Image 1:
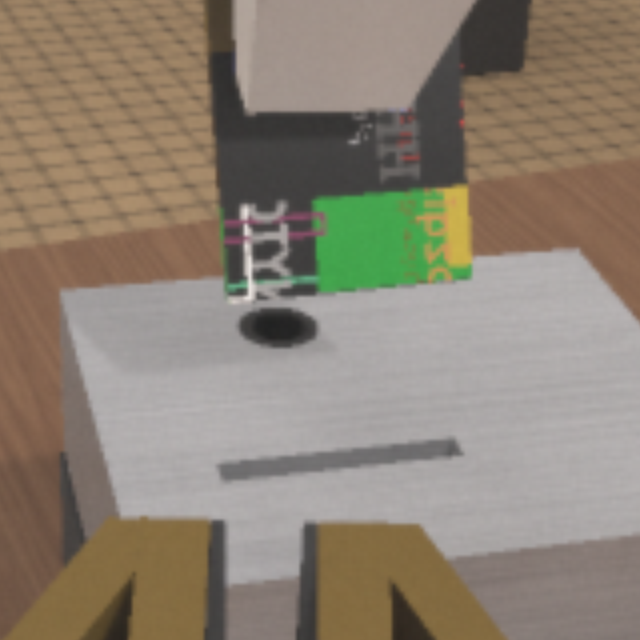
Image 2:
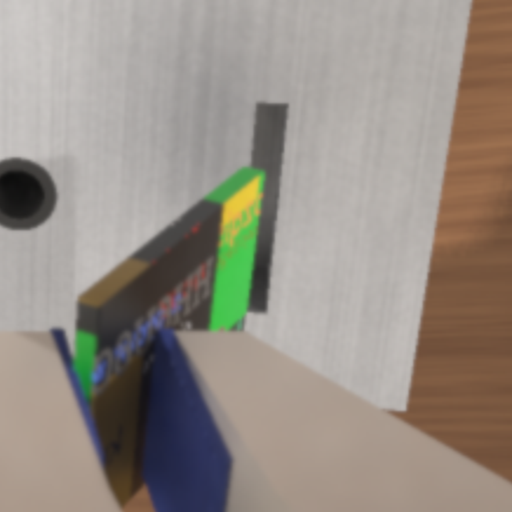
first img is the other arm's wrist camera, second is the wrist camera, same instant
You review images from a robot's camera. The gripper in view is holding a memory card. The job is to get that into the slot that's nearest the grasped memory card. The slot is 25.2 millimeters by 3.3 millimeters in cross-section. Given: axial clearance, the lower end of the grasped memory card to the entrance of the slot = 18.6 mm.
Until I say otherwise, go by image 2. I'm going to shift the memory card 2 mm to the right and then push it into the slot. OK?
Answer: No. Swing the memory card's tail end 21° to the right, pivoting on its leading end. Then make that move, and guide it straight in.
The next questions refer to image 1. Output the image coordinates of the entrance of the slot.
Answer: (341, 459)
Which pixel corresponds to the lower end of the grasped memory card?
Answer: (350, 290)
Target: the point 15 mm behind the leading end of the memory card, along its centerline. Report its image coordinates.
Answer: (339, 134)
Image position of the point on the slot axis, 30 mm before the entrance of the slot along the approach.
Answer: (359, 190)
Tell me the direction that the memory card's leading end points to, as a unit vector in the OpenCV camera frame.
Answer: [0.07, 0.98, 0.17]
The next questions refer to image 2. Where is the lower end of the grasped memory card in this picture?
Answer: (240, 279)
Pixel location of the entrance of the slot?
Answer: (261, 211)
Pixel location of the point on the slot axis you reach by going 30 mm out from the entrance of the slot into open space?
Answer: (253, 337)
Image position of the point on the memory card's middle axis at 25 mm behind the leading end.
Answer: (120, 392)
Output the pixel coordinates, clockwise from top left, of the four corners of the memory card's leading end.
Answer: (244, 165), (265, 170), (237, 385), (218, 379)
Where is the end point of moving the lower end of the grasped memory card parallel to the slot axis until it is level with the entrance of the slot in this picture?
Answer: (247, 208)
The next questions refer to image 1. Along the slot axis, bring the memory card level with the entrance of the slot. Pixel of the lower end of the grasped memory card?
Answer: (339, 450)
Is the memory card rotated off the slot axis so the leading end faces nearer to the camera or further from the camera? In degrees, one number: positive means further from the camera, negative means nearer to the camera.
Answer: -20
